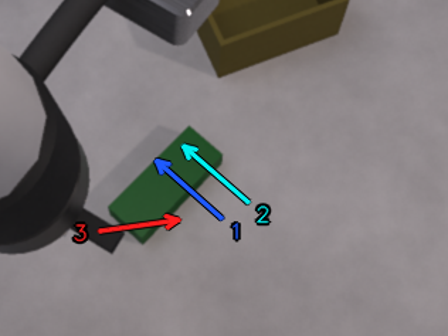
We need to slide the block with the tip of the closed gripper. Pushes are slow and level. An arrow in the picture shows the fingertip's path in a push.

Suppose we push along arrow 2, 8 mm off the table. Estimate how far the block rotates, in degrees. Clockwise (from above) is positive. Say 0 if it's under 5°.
-35
